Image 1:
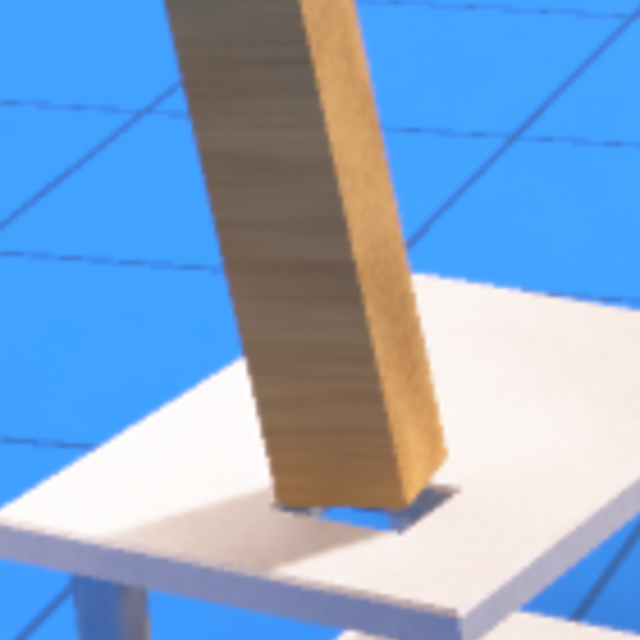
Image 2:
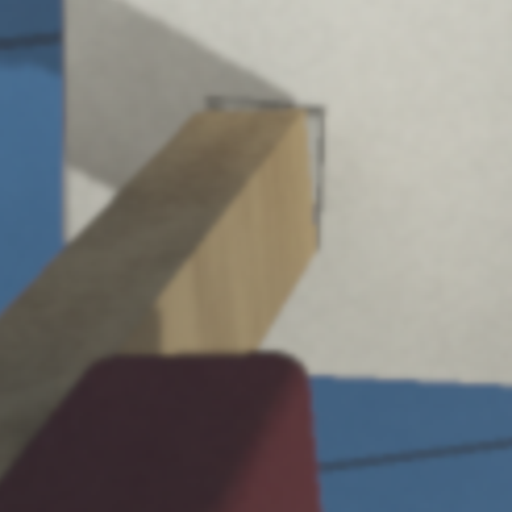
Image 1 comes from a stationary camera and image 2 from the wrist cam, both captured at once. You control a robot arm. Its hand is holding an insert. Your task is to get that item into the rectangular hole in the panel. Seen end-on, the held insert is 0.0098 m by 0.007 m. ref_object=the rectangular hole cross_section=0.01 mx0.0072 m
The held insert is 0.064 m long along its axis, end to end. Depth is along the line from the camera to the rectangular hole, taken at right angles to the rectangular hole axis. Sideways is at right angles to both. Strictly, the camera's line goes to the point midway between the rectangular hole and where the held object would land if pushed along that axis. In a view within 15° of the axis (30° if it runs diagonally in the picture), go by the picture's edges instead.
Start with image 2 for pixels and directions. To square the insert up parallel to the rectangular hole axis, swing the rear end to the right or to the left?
Right

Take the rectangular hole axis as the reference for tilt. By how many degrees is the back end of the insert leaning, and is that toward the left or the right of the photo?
7°, toward the left.

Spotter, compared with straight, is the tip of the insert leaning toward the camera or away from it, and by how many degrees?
Away from the camera, 4°

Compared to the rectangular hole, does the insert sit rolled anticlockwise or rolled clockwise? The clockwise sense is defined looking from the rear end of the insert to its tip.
Anticlockwise

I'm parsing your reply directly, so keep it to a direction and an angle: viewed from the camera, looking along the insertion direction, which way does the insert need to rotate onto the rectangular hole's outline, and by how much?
clockwise 8°
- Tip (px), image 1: (364,486)
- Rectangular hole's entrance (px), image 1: (365,498)
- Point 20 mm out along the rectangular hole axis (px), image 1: (347,223)
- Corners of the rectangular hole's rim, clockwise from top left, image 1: (274,506), (332,466), (456,489), (400,531)
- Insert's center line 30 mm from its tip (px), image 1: (276,79)
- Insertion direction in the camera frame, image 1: [0.01, 0.94, 0.34]
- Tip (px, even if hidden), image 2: (259,179)
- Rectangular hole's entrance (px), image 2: (261,174)
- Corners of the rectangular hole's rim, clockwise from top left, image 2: (205,100), (320,109), (314,246), (203,239)
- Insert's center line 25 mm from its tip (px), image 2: (146,327)
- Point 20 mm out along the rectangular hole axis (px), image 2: (208,319)
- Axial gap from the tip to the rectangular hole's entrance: 0.9 mm
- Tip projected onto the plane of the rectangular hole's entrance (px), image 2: (261,174)
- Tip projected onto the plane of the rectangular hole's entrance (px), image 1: (365,498)
